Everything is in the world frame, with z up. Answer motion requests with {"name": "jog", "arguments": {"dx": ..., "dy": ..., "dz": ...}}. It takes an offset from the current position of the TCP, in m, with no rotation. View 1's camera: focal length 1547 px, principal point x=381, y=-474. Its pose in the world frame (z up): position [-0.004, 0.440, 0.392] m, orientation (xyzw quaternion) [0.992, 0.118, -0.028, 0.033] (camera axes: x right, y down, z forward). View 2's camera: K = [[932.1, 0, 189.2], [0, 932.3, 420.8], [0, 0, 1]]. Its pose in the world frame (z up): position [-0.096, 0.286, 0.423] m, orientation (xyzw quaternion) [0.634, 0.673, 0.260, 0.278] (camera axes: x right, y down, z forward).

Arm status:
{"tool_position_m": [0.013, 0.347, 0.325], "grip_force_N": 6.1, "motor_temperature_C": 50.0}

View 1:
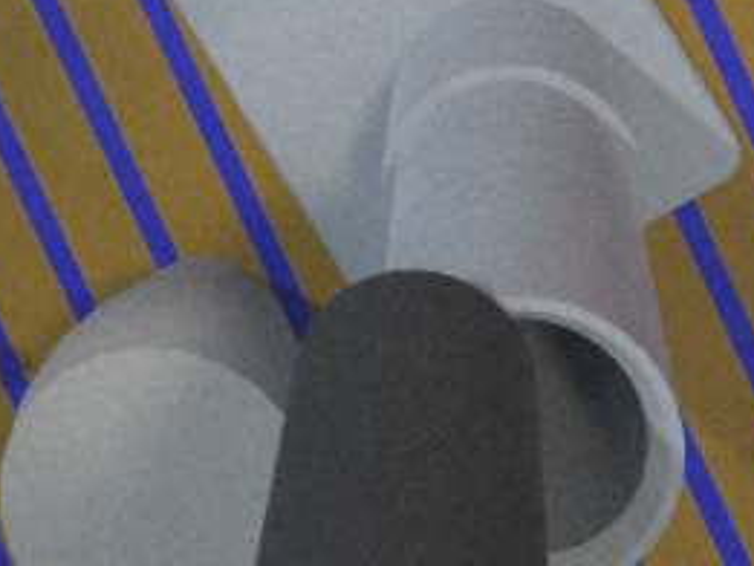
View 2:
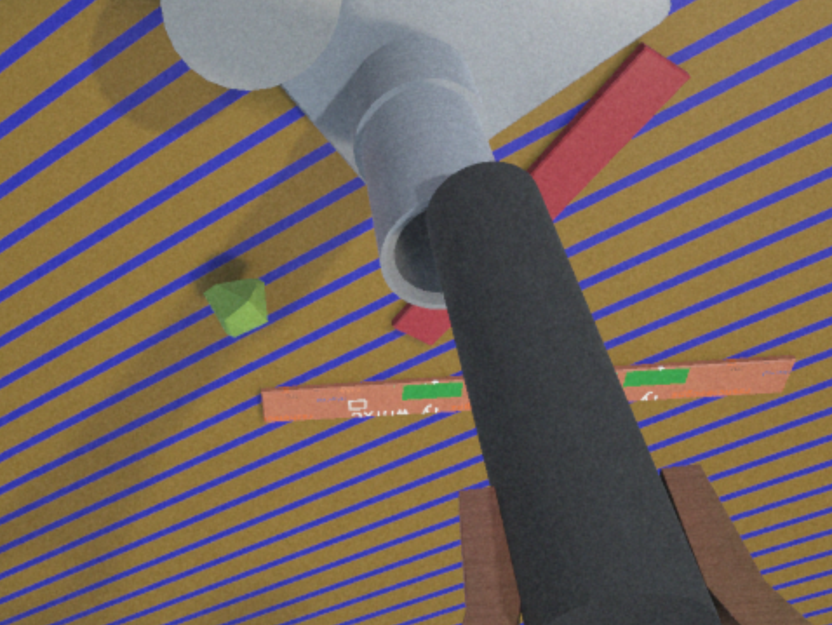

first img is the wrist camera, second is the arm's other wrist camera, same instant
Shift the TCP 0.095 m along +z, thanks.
{"name": "jog", "arguments": {"dx": 0.000, "dy": 0.000, "dz": 0.095}}

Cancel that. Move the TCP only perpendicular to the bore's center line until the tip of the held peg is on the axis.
{"name": "jog", "arguments": {"dx": 0.012, "dy": -0.004, "dz": 0.000}}

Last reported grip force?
6.1 N
